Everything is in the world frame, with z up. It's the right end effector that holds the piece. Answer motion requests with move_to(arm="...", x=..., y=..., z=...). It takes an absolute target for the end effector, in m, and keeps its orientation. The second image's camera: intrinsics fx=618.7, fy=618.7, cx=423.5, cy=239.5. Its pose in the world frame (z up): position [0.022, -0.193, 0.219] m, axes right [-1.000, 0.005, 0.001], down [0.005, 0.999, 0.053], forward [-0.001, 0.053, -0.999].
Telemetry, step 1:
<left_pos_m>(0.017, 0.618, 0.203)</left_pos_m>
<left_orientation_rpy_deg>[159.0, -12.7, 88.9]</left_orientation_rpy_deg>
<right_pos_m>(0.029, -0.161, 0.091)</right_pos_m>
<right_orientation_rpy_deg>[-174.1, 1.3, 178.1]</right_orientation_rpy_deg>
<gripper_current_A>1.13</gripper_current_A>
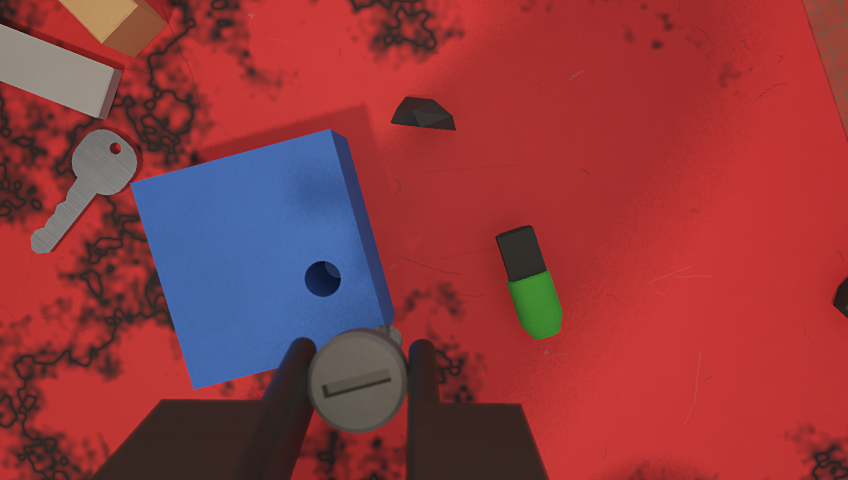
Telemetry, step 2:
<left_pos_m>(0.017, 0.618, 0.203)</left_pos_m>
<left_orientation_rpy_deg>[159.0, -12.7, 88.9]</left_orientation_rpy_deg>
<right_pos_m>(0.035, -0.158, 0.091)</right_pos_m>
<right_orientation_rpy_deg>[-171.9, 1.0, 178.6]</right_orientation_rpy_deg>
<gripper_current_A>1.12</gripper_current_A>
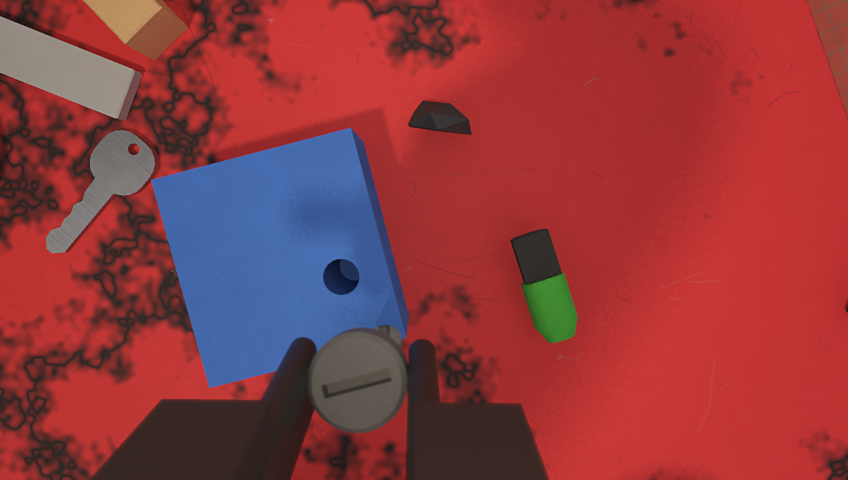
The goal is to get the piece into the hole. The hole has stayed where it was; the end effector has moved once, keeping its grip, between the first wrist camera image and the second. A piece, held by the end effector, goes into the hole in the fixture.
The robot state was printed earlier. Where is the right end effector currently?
(0.035, -0.158, 0.091)
